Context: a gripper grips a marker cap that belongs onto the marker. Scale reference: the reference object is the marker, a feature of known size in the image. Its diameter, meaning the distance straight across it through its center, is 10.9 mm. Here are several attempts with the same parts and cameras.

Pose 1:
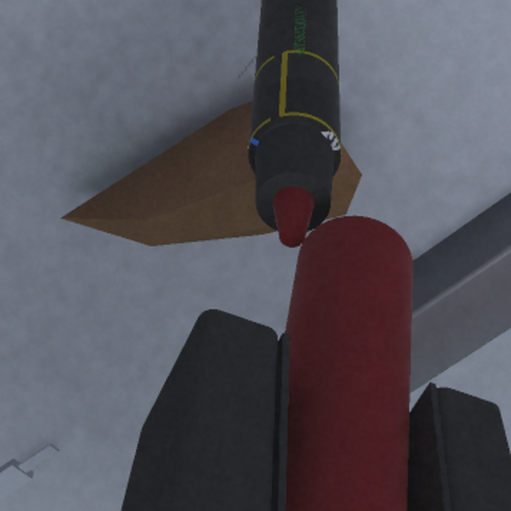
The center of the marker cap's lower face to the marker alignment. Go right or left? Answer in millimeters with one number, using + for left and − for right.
8
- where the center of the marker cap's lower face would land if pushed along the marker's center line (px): (355, 259)
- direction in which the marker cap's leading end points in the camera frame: [0.03, -0.54, 0.84]

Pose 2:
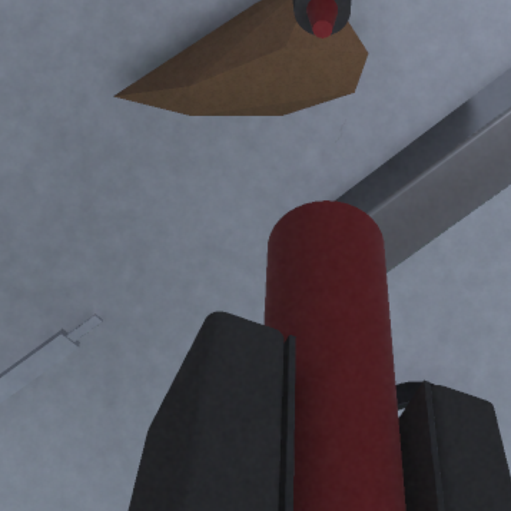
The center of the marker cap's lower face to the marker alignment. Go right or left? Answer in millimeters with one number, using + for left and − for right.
0
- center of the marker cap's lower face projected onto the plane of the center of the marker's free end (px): (322, 29)
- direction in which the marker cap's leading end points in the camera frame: [-0.06, -0.60, 0.80]
